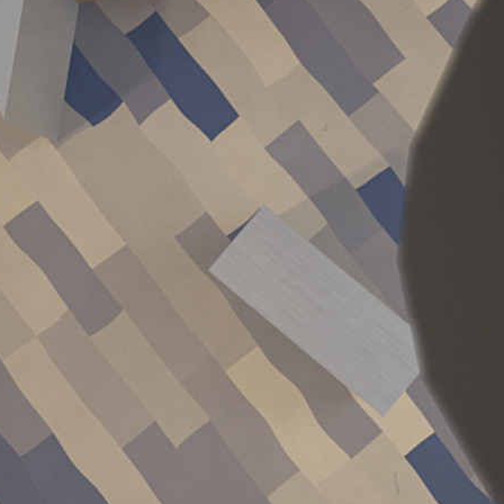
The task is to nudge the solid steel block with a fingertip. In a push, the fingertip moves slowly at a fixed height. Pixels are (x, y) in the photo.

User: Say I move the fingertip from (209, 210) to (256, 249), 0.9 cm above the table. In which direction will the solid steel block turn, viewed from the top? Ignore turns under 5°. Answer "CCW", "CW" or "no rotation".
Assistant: no rotation
